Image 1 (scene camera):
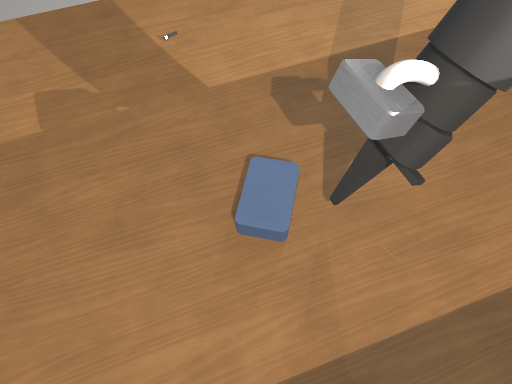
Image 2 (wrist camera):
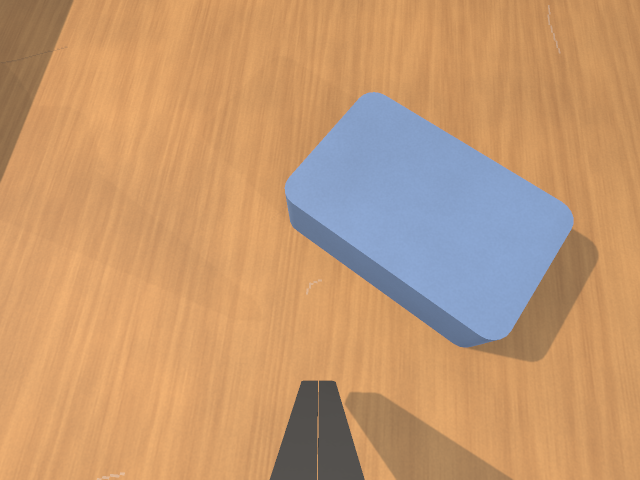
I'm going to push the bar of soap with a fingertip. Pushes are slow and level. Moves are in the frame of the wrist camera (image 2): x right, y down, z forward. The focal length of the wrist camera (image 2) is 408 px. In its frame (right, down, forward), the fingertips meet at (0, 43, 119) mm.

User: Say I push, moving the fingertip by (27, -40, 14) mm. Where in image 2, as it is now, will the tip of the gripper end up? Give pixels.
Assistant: (400, 247)

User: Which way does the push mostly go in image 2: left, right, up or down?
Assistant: up

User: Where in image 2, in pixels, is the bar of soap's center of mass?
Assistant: (418, 217)

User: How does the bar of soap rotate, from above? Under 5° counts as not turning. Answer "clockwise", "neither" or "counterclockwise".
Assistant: neither

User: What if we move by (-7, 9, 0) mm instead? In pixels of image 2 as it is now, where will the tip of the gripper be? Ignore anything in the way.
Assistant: (295, 414)

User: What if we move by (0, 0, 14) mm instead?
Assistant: (318, 370)
